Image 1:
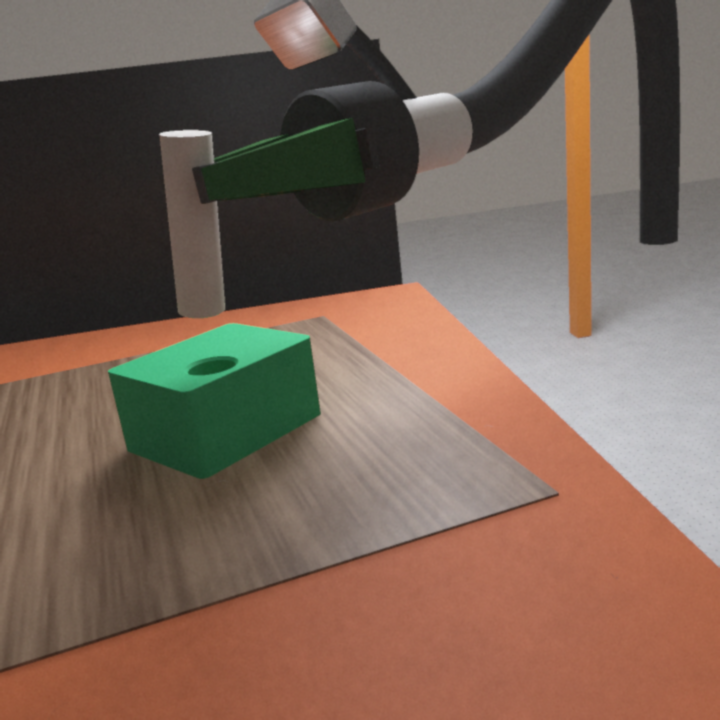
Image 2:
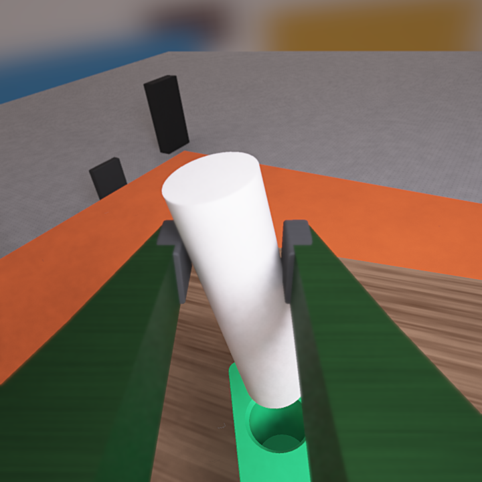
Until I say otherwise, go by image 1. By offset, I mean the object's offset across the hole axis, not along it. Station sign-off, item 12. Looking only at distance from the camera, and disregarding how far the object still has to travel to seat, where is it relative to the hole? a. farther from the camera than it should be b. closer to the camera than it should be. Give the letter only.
a

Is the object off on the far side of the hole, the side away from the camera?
Yes

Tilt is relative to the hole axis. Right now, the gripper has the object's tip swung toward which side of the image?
Left

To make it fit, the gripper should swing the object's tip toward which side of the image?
Right

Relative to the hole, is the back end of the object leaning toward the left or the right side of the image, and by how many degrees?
Toward the right side, 5 degrees

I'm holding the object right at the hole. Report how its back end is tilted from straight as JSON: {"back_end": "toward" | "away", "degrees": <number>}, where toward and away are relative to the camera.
{"back_end": "toward", "degrees": 5}

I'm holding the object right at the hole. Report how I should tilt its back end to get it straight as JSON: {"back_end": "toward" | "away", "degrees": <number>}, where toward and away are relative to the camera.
{"back_end": "away", "degrees": 5}
